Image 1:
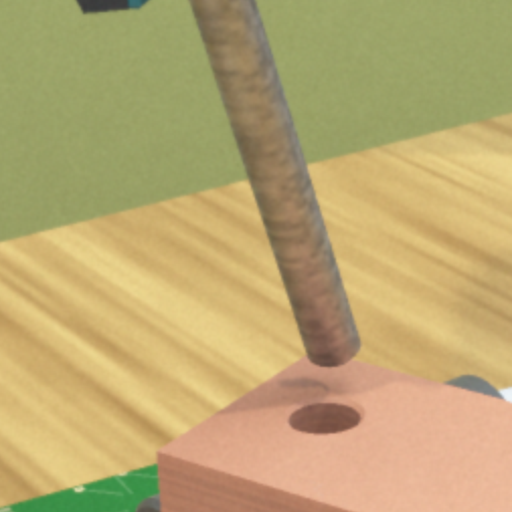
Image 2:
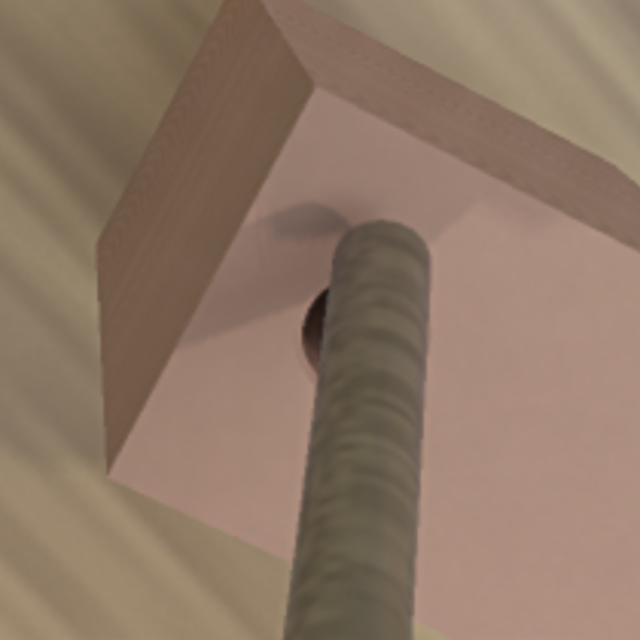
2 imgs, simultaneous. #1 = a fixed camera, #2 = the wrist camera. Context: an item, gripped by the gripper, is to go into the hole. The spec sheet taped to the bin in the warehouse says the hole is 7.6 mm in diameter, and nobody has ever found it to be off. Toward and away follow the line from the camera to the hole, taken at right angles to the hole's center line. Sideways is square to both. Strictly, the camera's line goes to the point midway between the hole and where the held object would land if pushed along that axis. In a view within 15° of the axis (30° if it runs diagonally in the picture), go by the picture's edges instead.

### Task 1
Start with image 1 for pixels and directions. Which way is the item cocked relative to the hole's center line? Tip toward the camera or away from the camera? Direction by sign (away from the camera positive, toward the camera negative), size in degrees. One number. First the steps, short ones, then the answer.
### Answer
If it were straight, the item would be seen about 64° from end-on
It's seen about 51° from end-on
Its back end leans 64 - 51 = 13° toward the camera, so its tip points away from the camera
So: 13
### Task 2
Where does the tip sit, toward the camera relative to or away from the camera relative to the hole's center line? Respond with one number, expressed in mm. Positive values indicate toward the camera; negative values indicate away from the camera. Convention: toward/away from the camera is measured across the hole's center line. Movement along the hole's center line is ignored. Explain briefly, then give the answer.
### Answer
Image 1: tip at (335,352), hole at (324,415)
Image 2: tip at (382,258), hole at (362,336)
Let g be the gap along the axis, d the offset away from image 1's camera, and s the offset to the right in image 1
s ≈ 1.4 mm
In image 1 it looks 6.6 mm out along the axis: 0.89 g + 0.46 d = 6.6
In image 2 it looks -3.8 mm out along the axis: 0.31 g - 0.91 d + 0.27 s = -3.8
Solving: g = 4.3 mm, d = 6.1 mm
So: -6.1
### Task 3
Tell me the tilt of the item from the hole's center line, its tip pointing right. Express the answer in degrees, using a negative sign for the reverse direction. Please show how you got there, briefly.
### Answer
Tip at (335,352)
30 mm back along its center line: (262,126)
If it were straight, that would be at (325,86)
The difference has a component of 63.5 px left
At about 10.1 px/mm, that's 63.5 / 10.1 = 6.3 mm
Its back end leans asin(6.3 / 30) = 12° that way, so its tip points right
So: 12
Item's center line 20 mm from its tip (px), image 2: (365,446)
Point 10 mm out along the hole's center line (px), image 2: (384,383)
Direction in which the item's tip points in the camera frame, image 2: [0.07, -0.46, 0.89]
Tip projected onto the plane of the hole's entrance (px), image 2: (373,241)
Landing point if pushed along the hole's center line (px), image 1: (336,389)
